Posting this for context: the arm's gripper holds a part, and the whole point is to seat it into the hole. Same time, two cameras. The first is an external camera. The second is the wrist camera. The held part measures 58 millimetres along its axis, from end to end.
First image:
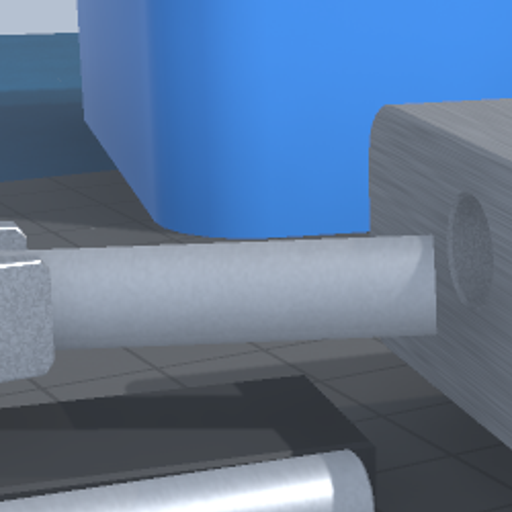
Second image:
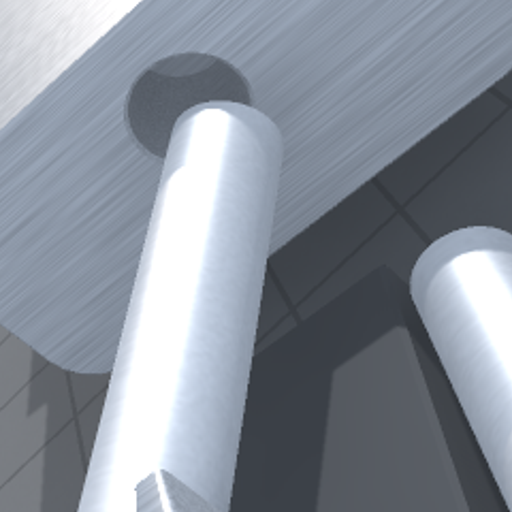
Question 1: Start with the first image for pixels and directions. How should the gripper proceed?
Swing the part's back end 3° down in the image and 20° closer to the camera, pivoting on its leading end. Shift the part 3.5 mm up in the image and 1.2 mm farther from the camera. Then guide it straight in.
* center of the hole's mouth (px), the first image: [469, 251]
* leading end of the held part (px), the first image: [434, 284]
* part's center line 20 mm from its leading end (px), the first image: [265, 291]
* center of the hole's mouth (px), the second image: [189, 112]
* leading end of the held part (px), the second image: [227, 142]
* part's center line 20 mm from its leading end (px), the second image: [197, 293]
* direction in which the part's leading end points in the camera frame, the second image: [0.20, -0.71, 0.68]
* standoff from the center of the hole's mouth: 5.3 mm
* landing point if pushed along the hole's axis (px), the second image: [222, 118]
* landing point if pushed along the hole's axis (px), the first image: [475, 280]
